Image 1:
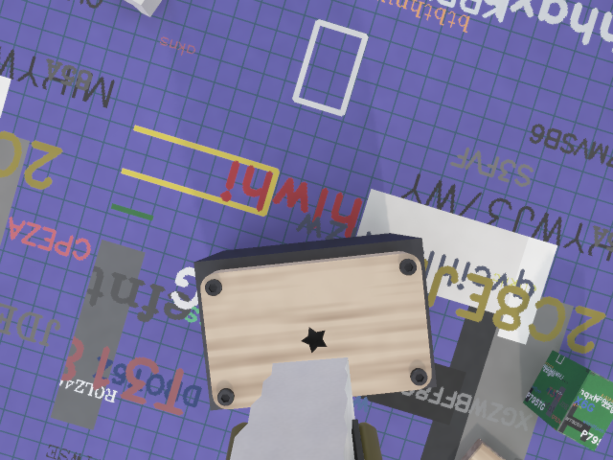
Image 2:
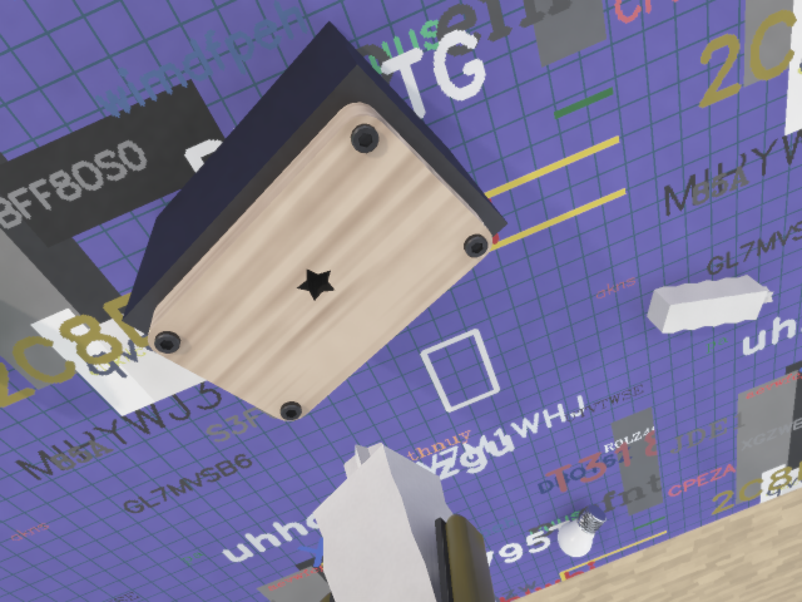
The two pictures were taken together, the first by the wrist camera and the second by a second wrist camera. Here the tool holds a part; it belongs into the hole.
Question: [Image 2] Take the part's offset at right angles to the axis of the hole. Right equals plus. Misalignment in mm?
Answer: 4.3 mm

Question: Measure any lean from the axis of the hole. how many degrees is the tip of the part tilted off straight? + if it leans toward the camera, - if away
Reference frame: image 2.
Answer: -4°

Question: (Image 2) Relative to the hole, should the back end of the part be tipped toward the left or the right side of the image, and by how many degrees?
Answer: Toward the left side, 5 degrees

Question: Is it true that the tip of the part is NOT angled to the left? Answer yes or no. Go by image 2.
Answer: no

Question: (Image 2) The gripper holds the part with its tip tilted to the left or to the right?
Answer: The tip is tilted to the left.

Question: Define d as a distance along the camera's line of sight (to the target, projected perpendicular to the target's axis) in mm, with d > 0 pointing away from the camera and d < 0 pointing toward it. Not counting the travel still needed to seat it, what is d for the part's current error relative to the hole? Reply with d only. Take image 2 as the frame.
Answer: 4.8

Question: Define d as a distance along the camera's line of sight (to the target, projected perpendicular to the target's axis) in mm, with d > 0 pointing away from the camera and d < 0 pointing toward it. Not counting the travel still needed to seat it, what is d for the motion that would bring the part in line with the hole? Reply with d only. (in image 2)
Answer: -4.8

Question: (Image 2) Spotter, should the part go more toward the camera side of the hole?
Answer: Yes
